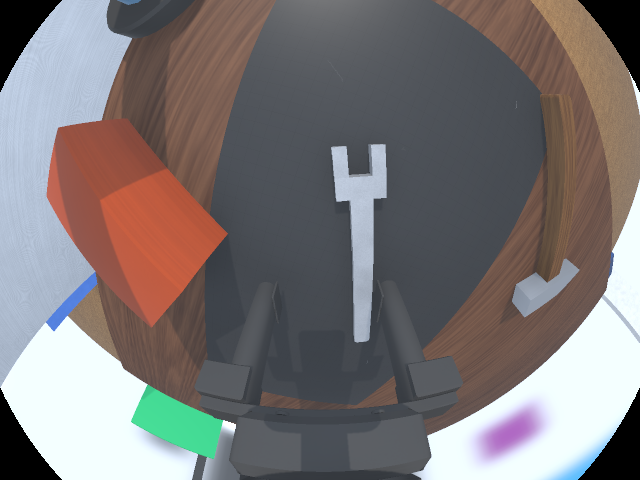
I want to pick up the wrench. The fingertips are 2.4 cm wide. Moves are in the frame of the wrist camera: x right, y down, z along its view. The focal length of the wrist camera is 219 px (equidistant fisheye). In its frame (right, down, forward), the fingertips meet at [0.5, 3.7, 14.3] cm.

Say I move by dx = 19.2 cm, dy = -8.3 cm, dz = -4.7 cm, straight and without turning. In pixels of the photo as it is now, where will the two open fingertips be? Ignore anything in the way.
[542, 177] and [573, 188]

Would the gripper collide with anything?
Yes.

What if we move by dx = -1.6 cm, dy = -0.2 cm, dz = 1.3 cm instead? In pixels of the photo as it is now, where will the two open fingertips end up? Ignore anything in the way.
[262, 287] and [349, 287]

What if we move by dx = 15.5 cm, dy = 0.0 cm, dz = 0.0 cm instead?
[477, 285] and [522, 278]

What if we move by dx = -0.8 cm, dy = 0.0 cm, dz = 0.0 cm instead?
[269, 294] and [363, 293]

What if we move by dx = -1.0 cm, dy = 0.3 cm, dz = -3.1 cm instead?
[254, 313] and [370, 313]
